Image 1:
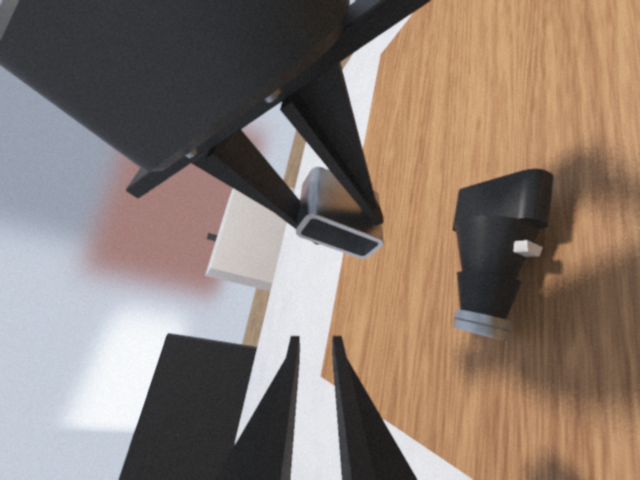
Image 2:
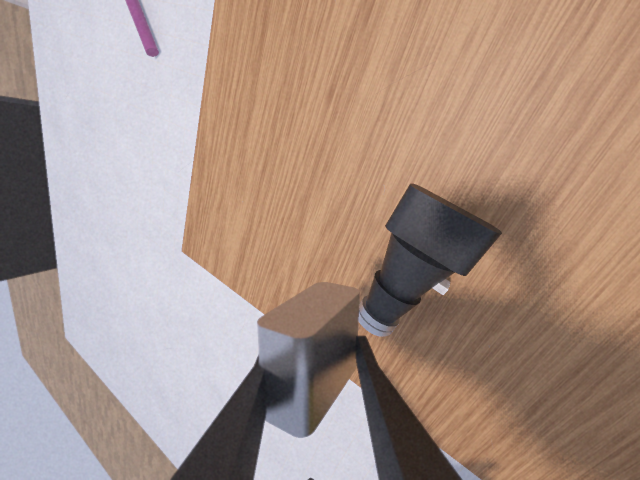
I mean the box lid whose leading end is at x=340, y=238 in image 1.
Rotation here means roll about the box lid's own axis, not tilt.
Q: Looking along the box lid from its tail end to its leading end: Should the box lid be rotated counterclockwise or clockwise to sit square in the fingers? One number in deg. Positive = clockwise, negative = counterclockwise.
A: -30

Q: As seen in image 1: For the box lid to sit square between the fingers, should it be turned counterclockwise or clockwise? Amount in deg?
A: clockwise, 30°

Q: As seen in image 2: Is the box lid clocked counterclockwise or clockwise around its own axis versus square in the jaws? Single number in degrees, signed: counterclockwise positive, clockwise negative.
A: -30

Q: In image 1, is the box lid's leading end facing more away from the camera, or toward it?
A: toward
